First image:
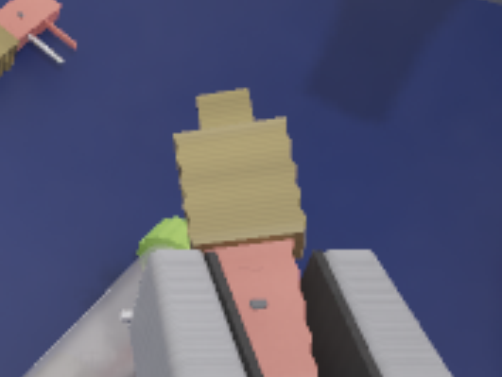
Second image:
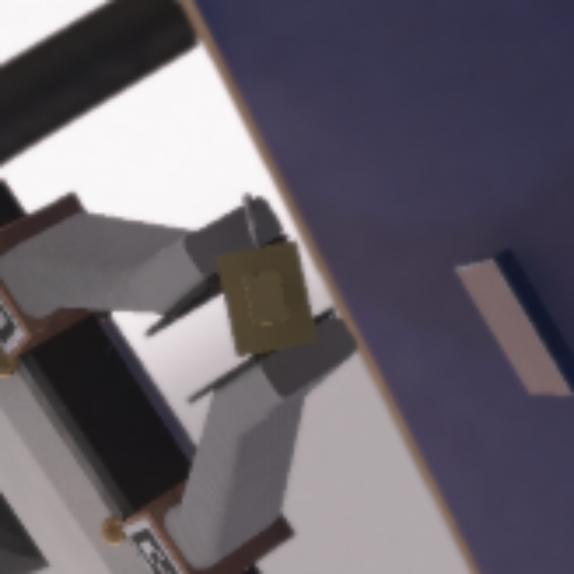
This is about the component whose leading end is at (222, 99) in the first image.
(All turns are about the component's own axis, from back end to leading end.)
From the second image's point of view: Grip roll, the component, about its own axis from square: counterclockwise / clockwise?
Clockwise
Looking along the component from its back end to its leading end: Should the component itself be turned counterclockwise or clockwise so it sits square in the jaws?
Clockwise
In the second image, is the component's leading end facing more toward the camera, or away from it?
Toward
